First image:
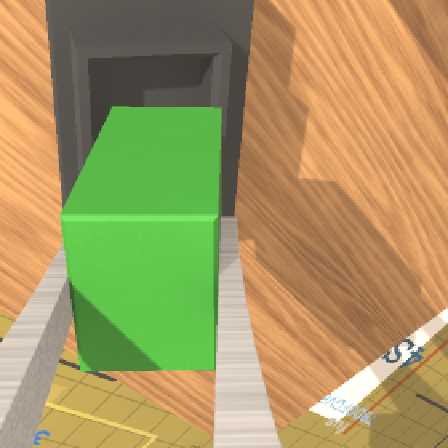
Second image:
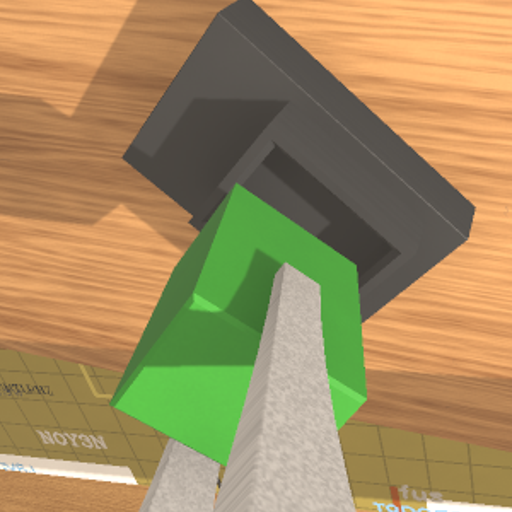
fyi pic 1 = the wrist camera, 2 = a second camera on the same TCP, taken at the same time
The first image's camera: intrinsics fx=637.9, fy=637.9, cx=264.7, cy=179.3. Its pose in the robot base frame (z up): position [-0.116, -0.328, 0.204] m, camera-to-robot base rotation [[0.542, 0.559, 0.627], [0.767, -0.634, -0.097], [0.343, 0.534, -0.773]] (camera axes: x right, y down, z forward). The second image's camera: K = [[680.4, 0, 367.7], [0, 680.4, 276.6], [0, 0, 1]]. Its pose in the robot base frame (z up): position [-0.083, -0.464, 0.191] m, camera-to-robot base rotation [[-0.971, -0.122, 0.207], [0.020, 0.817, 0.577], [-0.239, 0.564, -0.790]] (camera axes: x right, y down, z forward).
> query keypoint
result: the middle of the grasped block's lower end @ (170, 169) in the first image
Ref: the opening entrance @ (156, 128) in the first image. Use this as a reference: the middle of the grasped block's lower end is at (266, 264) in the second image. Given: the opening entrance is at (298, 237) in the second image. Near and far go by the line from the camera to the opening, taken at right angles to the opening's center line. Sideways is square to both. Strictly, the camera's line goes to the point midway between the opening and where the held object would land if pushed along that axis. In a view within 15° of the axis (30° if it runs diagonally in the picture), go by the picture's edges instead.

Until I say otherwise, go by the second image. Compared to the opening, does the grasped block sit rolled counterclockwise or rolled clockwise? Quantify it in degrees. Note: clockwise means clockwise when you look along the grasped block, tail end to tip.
Counterclockwise, 2.9°
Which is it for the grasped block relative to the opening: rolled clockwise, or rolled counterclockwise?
Counterclockwise
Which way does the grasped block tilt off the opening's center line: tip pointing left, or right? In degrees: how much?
Left, 9.4°
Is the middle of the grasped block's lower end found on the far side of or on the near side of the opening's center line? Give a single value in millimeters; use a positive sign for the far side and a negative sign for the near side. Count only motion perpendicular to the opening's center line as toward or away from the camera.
-0.5
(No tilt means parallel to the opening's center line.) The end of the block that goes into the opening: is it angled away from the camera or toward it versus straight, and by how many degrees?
Away from the camera, 16.6°
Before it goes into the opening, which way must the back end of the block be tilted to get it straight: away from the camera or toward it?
The back end must be tilted 16.6° away from the camera.
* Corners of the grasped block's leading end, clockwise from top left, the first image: (116, 108), (218, 109), (218, 224), (125, 224)
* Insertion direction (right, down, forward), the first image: [-0.34, -0.53, 0.77]
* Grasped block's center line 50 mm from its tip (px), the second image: (244, 373)
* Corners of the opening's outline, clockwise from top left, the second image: (272, 149), (391, 252), (319, 314), (209, 223)
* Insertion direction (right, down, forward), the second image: [0.24, -0.56, 0.79]
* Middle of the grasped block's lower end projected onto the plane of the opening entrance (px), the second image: (288, 230)
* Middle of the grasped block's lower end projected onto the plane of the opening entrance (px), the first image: (156, 138)
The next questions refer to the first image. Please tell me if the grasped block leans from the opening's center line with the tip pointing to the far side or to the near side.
Far side
